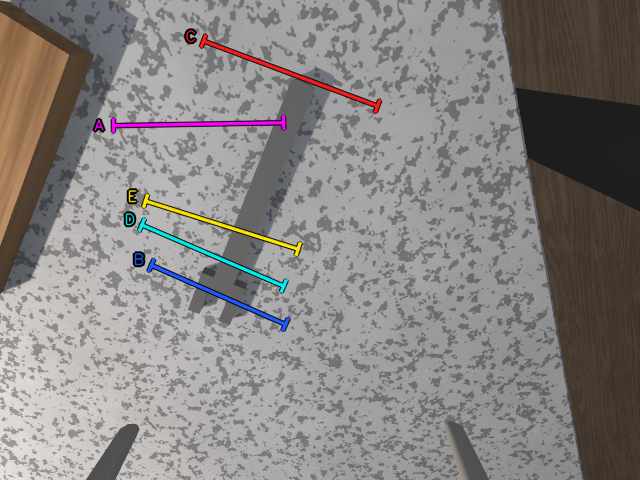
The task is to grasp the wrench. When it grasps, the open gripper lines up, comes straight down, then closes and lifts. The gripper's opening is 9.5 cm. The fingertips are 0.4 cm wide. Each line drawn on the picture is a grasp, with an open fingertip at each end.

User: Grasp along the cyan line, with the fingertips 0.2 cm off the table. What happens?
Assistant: It's held firmly, and lifts cleanly.
